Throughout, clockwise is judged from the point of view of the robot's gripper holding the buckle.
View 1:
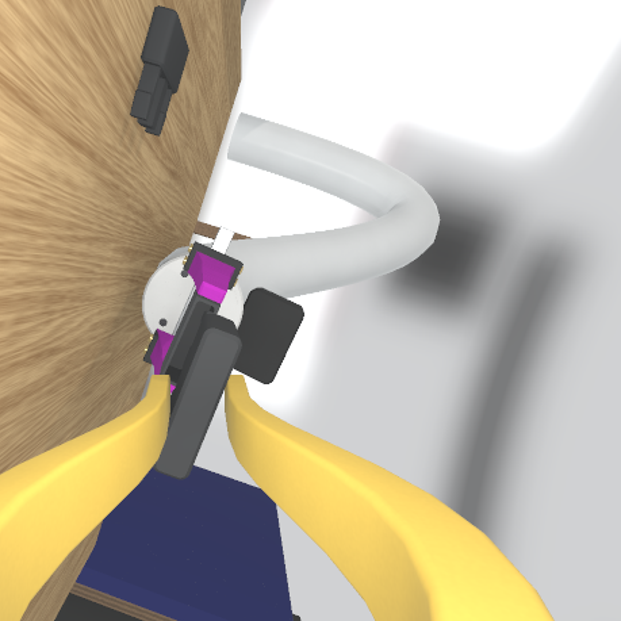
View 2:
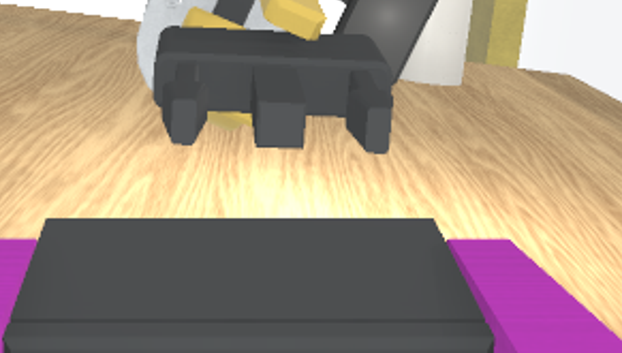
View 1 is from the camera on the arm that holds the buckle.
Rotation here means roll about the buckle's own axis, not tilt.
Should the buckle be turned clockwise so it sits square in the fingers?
No
